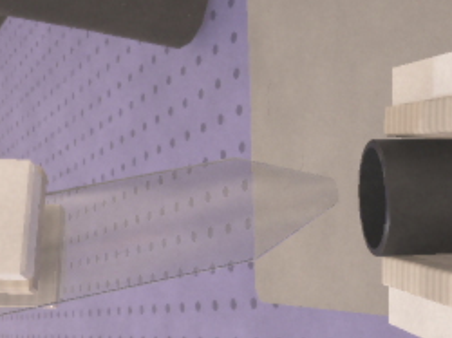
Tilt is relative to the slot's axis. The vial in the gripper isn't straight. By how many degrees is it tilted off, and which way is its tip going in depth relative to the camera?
4.0°, tip away from the camera
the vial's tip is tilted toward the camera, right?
no
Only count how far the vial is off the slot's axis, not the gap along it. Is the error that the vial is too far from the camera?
No
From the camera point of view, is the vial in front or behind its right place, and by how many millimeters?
In front, 7 mm
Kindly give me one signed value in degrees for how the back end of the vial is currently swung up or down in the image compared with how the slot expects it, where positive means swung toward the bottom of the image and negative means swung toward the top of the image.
+9.6°
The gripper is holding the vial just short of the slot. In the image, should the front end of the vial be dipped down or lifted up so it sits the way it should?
down
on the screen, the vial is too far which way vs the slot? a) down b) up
b
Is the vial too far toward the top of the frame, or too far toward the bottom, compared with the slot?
Too far toward the top
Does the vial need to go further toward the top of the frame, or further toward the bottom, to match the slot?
Further toward the bottom
